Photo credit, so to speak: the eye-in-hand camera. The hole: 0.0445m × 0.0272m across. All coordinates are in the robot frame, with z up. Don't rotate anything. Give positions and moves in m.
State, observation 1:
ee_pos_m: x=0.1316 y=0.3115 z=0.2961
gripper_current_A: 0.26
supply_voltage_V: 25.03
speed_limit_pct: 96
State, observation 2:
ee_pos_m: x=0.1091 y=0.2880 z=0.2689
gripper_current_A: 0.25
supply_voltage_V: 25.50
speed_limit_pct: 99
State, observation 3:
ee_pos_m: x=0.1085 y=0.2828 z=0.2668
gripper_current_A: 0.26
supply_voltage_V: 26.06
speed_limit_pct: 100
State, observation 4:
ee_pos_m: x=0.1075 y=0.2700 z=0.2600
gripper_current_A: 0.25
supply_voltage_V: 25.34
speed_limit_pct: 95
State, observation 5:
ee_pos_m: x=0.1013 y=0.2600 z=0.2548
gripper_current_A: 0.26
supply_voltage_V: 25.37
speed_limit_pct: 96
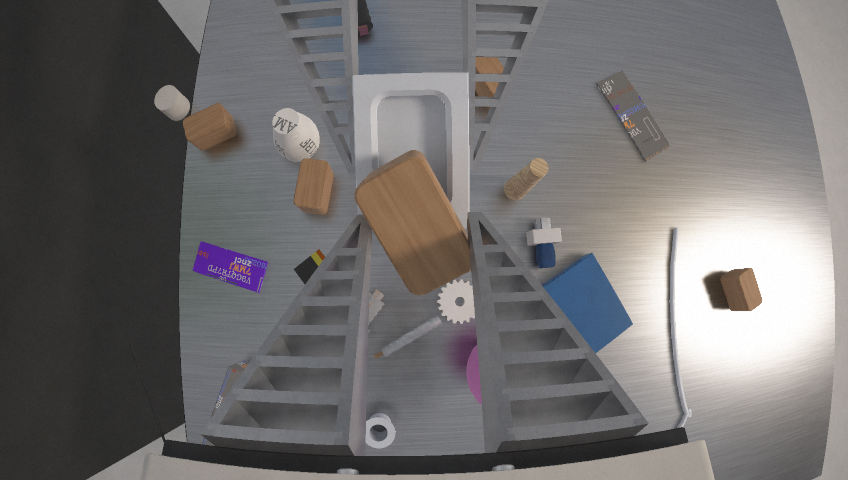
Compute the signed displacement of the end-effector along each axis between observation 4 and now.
x=-0.0062 y=-0.0100 z=-0.0052

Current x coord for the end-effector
0.1013
